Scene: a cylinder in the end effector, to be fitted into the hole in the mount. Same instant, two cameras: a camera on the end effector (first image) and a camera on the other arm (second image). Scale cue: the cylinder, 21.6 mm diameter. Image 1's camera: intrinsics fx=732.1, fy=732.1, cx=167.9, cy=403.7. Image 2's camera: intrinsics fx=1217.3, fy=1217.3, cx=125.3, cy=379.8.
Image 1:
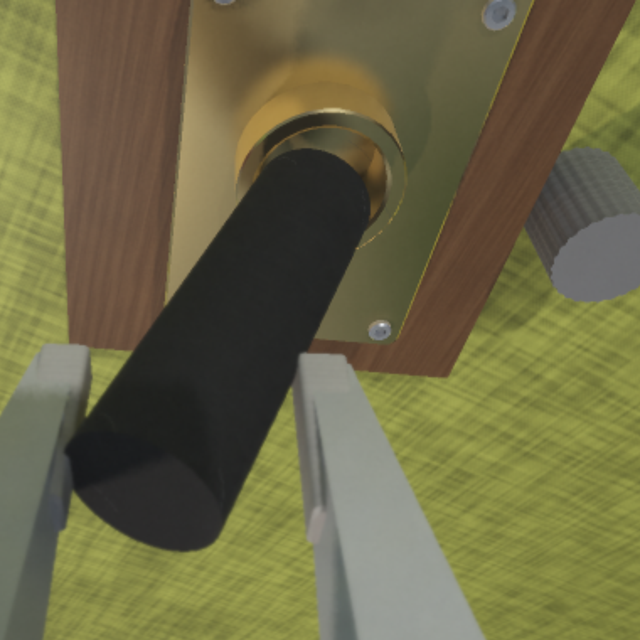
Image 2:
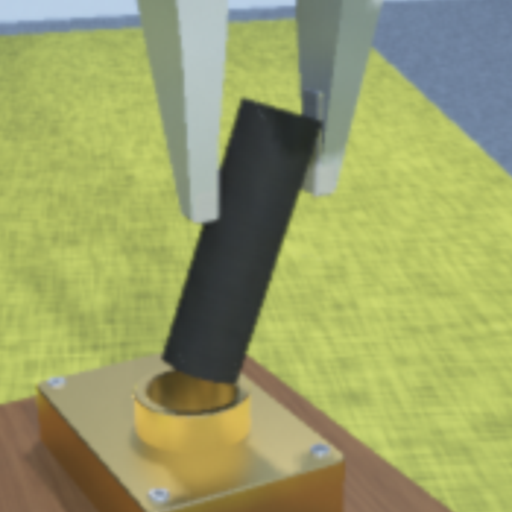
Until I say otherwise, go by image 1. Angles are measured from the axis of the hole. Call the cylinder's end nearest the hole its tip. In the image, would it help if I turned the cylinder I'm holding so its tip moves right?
No
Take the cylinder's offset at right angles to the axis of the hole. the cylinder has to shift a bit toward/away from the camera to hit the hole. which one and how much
away, 1 mm
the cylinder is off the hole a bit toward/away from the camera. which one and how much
toward, 1 mm
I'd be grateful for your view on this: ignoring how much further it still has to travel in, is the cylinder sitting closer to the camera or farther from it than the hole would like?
closer
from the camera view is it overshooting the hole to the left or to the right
to the left
